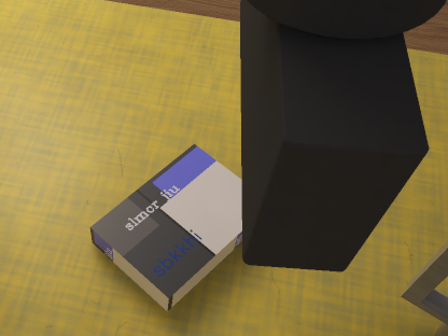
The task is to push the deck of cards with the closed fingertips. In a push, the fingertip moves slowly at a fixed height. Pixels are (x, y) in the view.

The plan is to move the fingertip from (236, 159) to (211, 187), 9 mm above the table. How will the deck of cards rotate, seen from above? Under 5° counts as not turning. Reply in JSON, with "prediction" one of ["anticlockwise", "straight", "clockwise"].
{"prediction": "straight"}
